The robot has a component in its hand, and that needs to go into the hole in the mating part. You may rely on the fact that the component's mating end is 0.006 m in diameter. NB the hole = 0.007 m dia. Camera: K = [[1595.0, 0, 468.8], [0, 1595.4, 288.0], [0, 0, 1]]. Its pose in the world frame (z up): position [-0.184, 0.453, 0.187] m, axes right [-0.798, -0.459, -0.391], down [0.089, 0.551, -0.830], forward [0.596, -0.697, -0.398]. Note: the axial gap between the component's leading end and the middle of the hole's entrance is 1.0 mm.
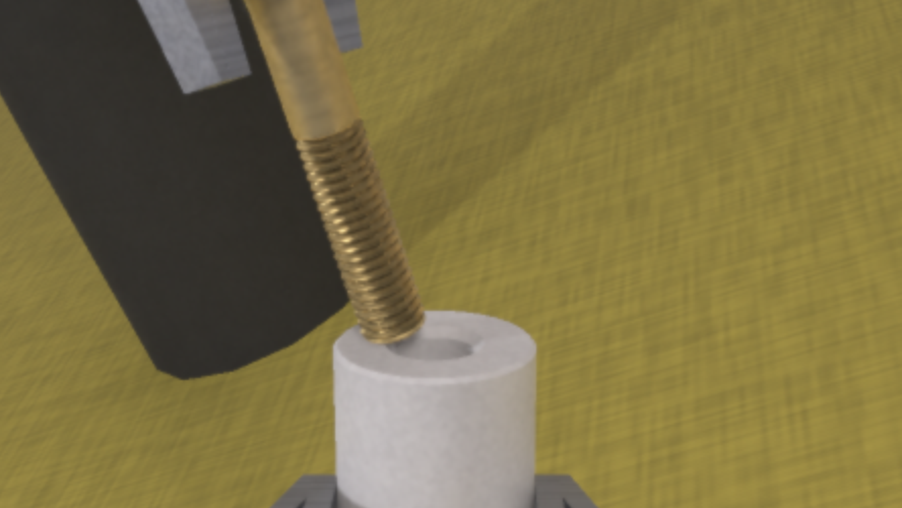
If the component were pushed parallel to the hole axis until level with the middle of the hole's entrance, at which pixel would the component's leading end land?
(395, 337)
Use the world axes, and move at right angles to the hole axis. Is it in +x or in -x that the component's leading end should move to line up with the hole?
-x
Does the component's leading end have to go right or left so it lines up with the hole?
Right
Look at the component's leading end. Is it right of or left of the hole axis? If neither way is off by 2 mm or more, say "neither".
Left
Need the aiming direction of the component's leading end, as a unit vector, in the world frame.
[0.14, 0.03, -0.99]
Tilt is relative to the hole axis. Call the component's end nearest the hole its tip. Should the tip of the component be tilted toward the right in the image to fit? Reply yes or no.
no
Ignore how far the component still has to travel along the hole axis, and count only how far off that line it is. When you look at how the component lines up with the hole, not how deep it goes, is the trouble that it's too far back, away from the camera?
Yes
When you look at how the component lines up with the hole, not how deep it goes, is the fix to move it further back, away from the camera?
No
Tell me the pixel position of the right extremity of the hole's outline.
(474, 342)
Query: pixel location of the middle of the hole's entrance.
(434, 342)
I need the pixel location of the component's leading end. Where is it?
(394, 327)
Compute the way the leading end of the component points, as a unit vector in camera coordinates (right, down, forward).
[0.26, 0.85, 0.45]
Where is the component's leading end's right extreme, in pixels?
(426, 318)
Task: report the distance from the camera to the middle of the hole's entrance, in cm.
13.9 cm
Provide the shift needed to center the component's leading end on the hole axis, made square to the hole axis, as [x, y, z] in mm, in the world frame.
[-3.5, -0.6, -1.2]
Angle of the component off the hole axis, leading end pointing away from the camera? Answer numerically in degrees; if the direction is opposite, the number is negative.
+9.1
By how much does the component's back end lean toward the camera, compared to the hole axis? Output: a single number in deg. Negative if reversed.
+9.1
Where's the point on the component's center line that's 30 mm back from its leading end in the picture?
(287, 8)
